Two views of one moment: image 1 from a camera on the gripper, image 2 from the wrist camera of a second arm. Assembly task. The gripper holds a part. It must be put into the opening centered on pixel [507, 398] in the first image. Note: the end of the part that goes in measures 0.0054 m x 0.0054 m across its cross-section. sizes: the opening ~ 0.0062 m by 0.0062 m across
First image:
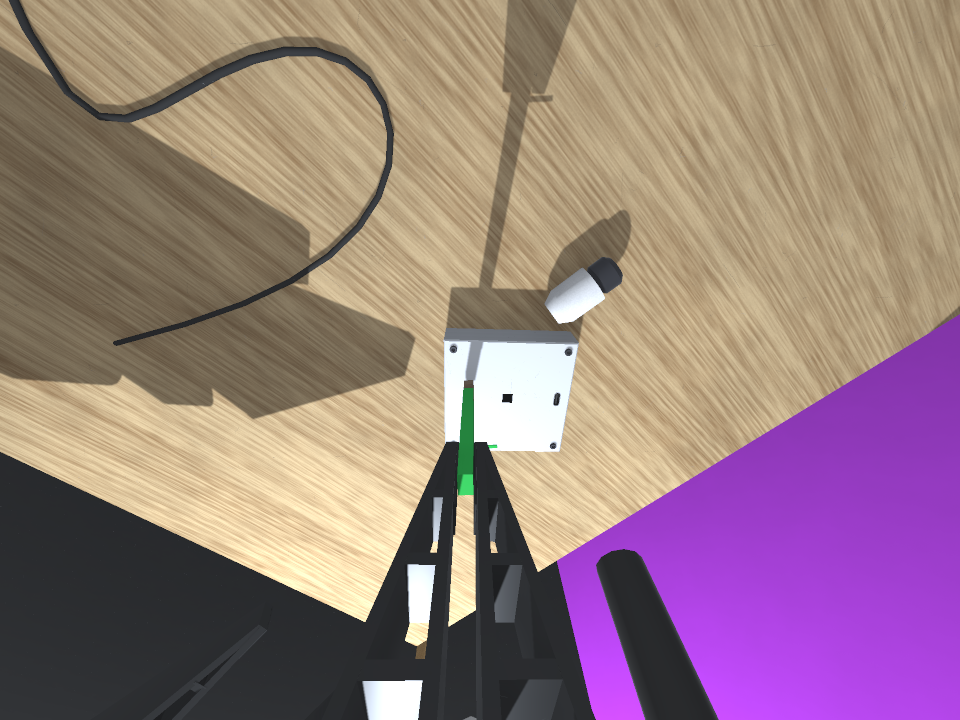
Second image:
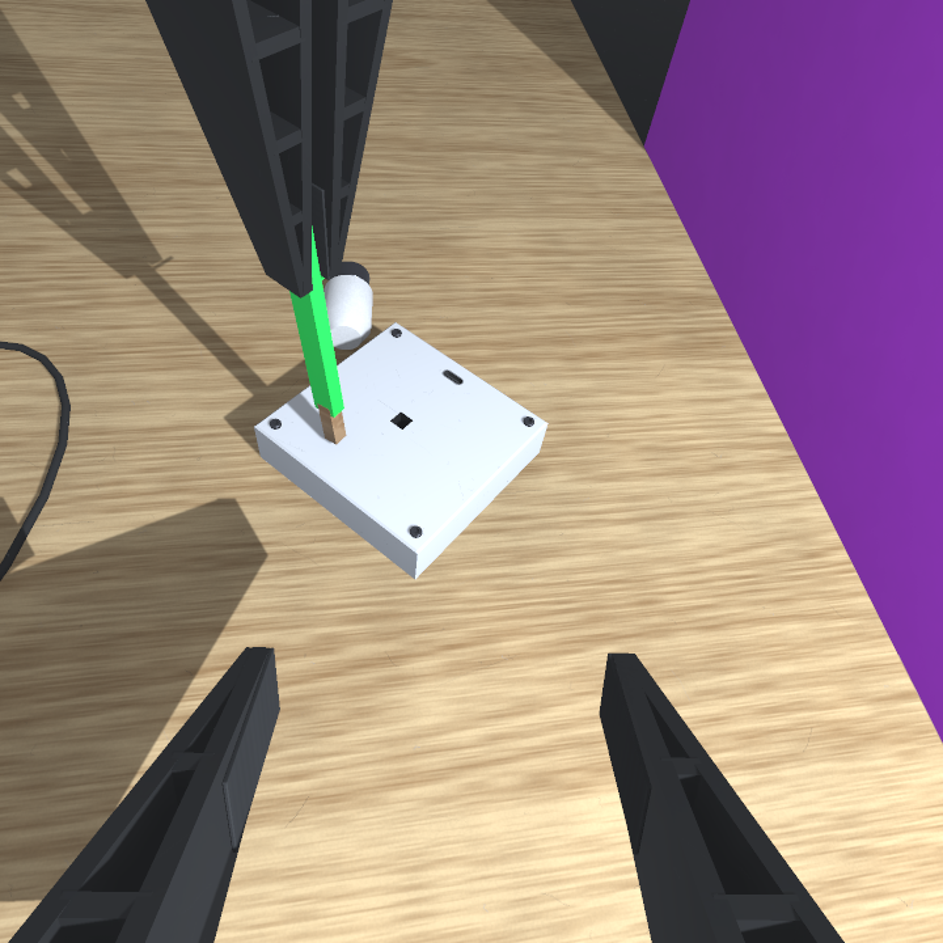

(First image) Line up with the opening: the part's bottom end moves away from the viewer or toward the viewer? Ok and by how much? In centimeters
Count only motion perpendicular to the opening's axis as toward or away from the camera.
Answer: 1.35 cm away
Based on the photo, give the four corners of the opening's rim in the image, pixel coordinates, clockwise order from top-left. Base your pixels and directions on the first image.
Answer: (502, 393), (512, 394), (512, 402), (502, 402)
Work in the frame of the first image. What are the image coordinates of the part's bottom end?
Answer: (469, 384)
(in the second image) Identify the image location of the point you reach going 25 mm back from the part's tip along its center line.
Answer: (325, 387)
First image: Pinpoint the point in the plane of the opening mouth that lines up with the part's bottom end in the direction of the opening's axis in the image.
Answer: (469, 382)
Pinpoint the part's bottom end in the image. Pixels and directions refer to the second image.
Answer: (335, 437)
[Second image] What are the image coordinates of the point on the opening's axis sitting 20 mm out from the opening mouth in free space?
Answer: (403, 384)
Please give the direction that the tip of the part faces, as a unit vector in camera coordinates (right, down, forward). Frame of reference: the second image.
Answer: [-0.01, 0.63, 0.78]
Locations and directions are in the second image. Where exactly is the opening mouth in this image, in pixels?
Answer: (401, 420)
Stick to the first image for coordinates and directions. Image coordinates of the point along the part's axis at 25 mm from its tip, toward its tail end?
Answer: (468, 403)
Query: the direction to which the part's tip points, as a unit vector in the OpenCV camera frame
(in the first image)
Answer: [-0.02, -0.32, 0.95]
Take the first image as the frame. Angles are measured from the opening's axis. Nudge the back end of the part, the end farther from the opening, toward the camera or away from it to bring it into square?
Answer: Away from it
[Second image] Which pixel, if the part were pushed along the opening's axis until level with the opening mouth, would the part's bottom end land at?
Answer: (336, 441)
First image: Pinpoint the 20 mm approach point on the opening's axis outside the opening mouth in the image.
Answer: (510, 417)
